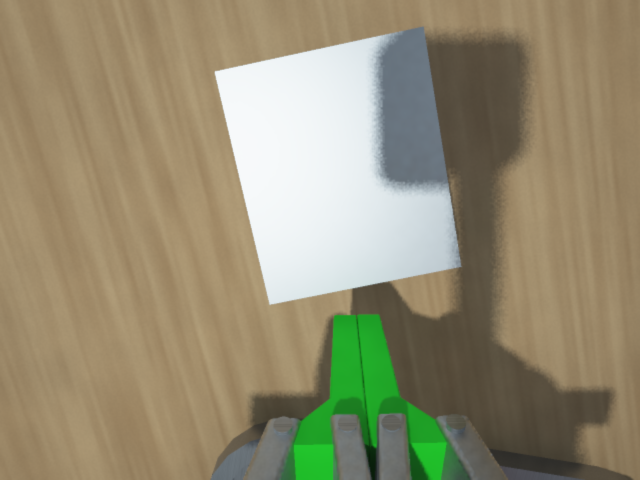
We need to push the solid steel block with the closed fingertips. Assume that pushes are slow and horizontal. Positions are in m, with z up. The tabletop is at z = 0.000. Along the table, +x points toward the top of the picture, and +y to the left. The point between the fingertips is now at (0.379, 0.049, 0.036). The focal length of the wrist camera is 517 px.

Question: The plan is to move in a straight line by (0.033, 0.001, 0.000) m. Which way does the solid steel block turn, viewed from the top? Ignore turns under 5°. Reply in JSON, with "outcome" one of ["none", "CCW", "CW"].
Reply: {"outcome": "none"}

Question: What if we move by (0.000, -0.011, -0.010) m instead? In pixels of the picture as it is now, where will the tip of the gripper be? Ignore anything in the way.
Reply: (385, 327)

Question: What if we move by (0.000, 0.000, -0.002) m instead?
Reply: (355, 337)
